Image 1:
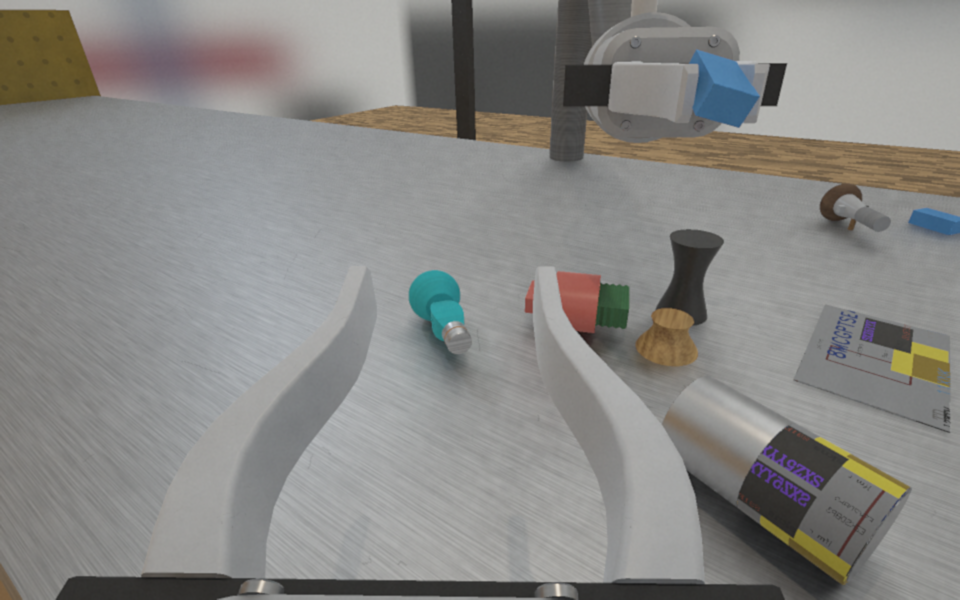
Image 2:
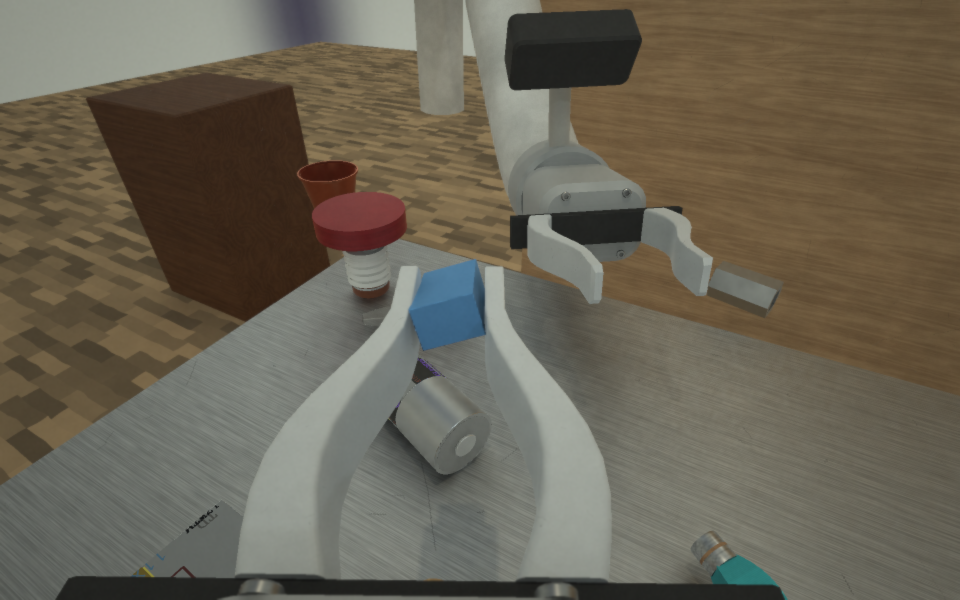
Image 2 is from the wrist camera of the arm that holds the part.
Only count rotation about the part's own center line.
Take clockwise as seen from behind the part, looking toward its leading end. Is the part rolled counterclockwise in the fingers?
yes
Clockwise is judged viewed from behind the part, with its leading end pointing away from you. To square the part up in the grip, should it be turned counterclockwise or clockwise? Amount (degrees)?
clockwise, 16 degrees
